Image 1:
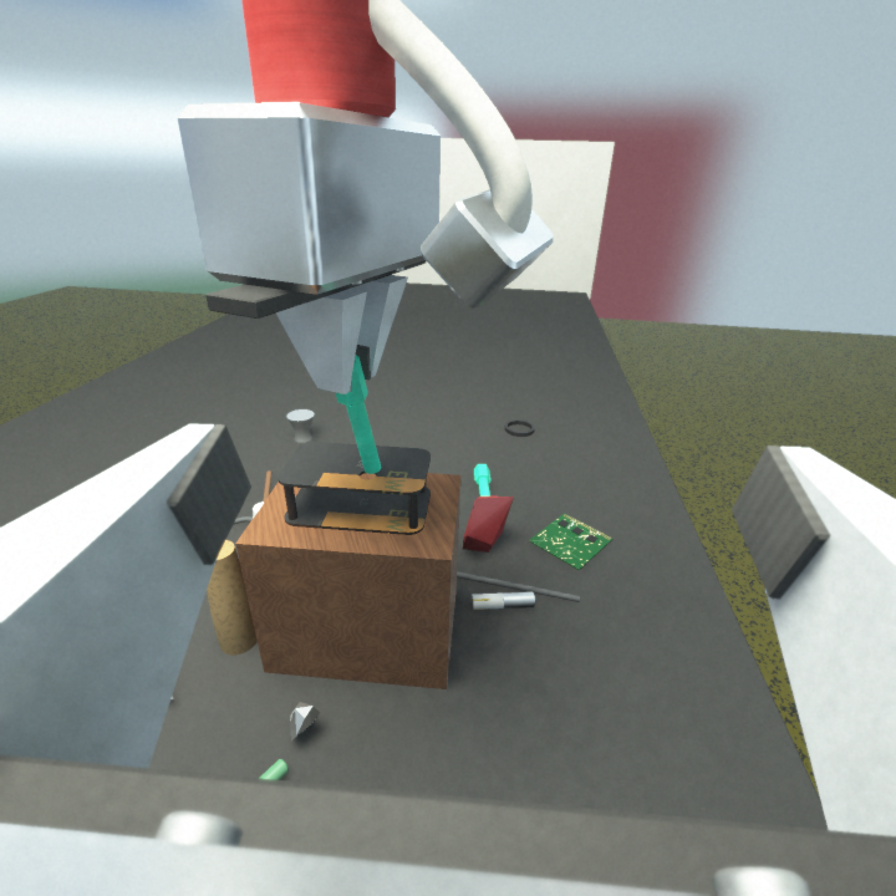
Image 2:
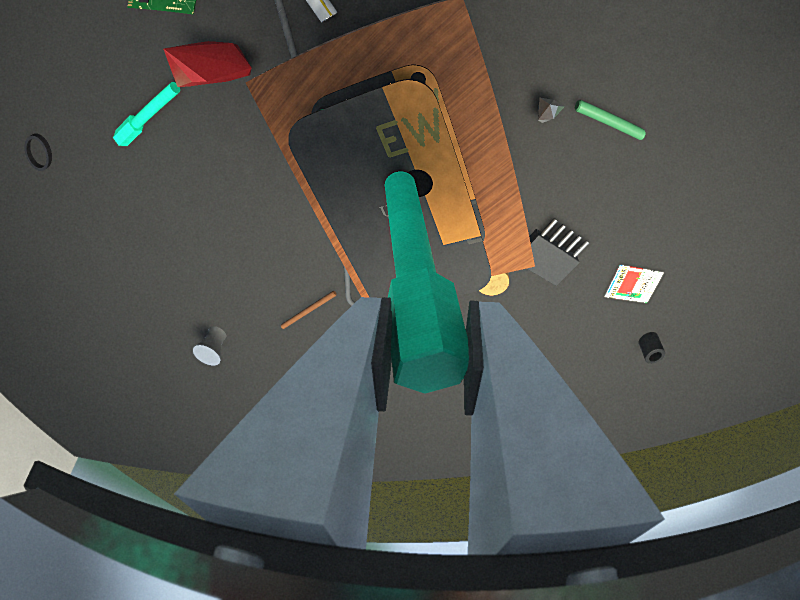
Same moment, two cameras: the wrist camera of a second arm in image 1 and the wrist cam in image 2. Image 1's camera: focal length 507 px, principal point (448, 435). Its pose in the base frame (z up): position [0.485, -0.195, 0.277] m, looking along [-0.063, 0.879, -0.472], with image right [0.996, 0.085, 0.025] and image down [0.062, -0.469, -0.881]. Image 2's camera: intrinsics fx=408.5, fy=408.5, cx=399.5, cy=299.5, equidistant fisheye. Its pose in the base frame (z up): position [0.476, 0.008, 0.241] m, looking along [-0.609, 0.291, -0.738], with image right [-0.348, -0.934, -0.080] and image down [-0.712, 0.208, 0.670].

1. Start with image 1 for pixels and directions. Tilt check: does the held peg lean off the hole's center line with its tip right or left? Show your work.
Tip at (372, 468)
30 mm back along its center line: (360, 423)
If it were straight, that would be at (370, 419)
The difference has a component of 10.2 px left
At about 1.97 px/mm, that's 10.2 / 1.97 = 5.2 mm
Its rear end leans asin(5.2 / 30) = 10° that way, so its tip points right
Final answer: right
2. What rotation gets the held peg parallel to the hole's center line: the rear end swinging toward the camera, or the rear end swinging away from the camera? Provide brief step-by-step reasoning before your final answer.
Tip at (372, 468)
30 mm back along its center line: (360, 423)
If it were straight, that would be at (370, 419)
The difference has a component of 2.4 px toward the camera
At about 0.87 px/mm, that's 2.4 / 0.87 = 2.8 mm
Its rear end leans asin(2.8 / 30) = 5° that way, so its tip points away from the camera
Final answer: away
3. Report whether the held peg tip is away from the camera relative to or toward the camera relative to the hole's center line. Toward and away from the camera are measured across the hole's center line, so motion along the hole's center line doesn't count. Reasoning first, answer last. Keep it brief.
Image 1: tip at (372, 468), hole at (367, 474)
Image 2: tip at (399, 184), hole at (417, 183)
Let g be the gap along the axis, d the offset away from image 1's camera, and s the offset to the right in image 1
s ≈ 2.9 mm
In image 1 it looks 3.2 mm out along the axis: 0.84 g + 0.54 d = 3.2
In image 2 it looks -5.1 mm across the axis (right is positive): -0.78 d - 0.63 s = -5.1
Solving: g = 1.1 mm, d = 4.2 mm
Final answer: away
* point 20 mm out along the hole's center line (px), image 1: (365, 442)
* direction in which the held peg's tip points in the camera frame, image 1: [0.13, 0.81, 0.57]
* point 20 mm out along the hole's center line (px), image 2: (413, 216)
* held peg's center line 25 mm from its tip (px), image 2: (409, 235)
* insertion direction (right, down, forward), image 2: [0.08, -0.67, 0.74]
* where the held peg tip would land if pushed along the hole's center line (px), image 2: (400, 183)
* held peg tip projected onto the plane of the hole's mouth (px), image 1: (372, 470)
